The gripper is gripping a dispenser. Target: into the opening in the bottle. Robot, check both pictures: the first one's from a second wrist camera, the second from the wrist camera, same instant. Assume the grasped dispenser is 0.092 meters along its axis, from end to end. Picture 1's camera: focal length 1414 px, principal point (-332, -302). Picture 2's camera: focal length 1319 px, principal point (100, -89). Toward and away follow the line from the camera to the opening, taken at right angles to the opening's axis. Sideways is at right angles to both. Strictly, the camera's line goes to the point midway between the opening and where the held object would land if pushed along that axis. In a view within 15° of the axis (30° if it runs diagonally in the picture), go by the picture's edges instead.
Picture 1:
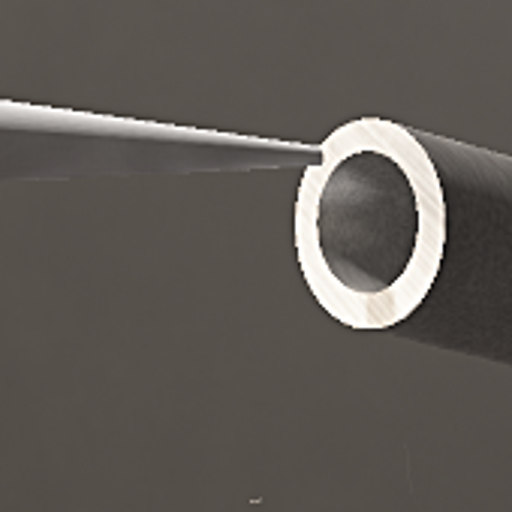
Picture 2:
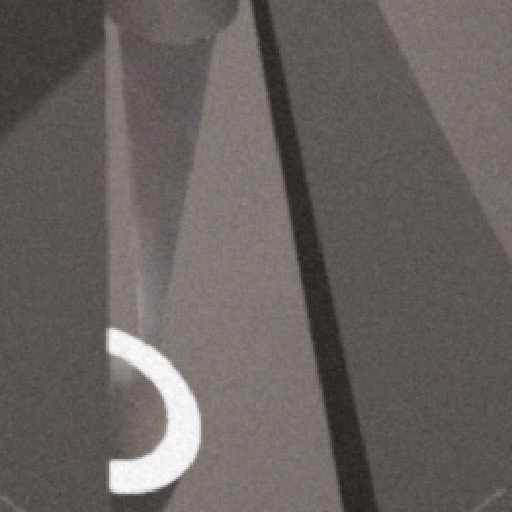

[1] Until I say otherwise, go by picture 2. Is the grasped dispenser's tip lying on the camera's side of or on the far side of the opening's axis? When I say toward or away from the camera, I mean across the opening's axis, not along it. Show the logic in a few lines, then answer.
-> Picture 2: tip at (150, 340), opening at (106, 403)
Picture 1: tip at (319, 156), opening at (365, 220)
Let g be the gap along the axis, d the offset away from picture 2's camera, and s the offset to the right in picture 2
s ≈ 1.2 mm
In picture 2 it looks 7.2 mm out along the axis: 0.69 g + 0.72 d = 7.2
In picture 1 it looks -4.8 mm across the axis (down is positive): -0.91 d - 0.41 s = -4.8
Solving: g = 5.5 mm, d = 4.7 mm
Final answer: Far side
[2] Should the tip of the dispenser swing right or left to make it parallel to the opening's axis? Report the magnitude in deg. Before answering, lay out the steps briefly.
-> Tip at (150, 340)
30 mm back along its center line: (164, 96)
If it were straight, that would be at (261, 110)
The difference has a component of 93.2 px left
At about 11.38 px/mm, that's 93.2 / 11.38 = 8.2 mm
Its tail end leans asin(8.2 / 30) = 16° that way, so its tip points right
Final answer: Left, 16°
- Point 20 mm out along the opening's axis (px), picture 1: (187, 172)
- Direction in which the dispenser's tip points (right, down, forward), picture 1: [1.00, 0.06, 0.04]
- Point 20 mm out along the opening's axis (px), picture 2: (174, 259)
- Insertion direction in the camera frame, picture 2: [-0.31, 0.83, 0.46]
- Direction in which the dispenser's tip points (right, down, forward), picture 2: [-0.02, 0.88, 0.48]
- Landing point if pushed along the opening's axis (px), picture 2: (132, 377)
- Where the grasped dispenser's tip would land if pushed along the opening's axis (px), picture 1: (366, 169)
